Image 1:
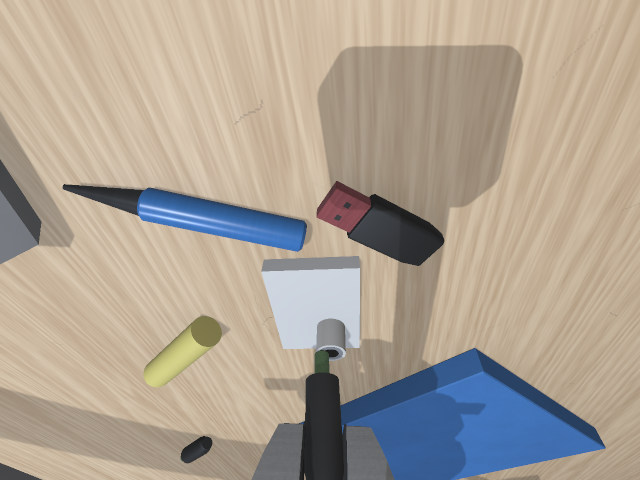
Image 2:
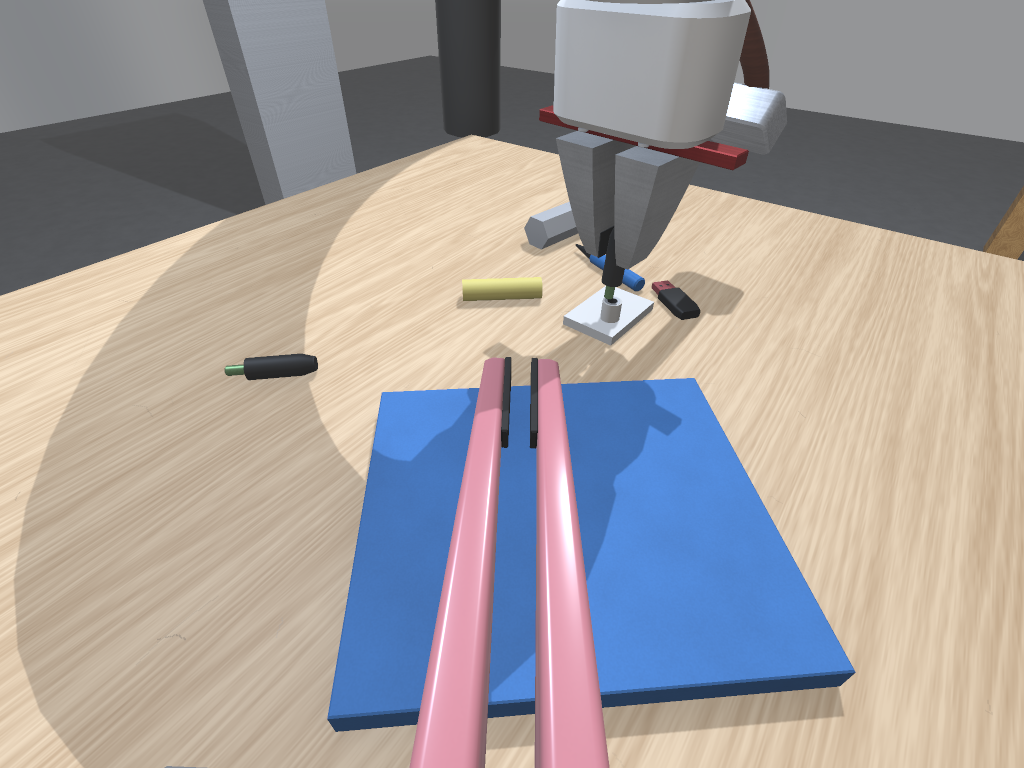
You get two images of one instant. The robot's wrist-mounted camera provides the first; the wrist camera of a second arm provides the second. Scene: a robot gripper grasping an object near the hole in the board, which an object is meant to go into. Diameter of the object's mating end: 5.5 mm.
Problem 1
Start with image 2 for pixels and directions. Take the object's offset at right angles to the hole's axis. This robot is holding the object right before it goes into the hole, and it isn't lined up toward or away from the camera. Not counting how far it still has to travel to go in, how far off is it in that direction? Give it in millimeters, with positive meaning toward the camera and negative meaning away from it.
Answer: -2.5 mm
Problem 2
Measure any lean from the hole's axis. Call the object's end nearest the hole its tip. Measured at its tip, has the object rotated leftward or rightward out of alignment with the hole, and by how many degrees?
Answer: Leftward, 2°
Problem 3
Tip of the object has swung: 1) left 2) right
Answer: 1
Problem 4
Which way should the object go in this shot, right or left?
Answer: It should go right.
